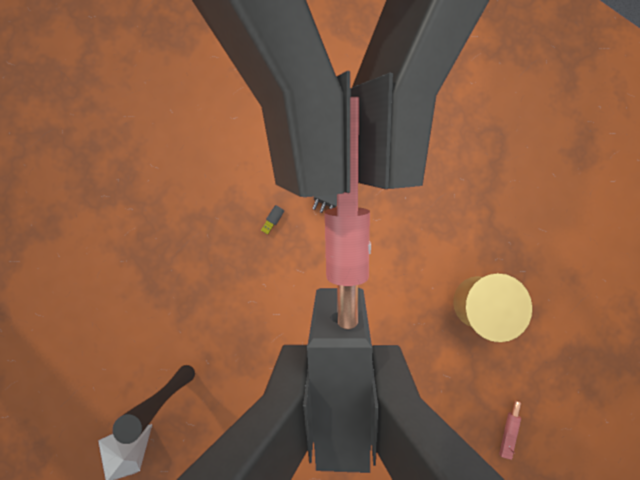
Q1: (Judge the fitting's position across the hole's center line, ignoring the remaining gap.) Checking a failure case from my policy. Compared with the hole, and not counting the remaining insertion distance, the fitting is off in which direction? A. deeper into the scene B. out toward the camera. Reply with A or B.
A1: B

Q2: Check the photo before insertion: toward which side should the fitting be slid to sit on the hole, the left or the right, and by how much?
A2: The left, 1.9 mm
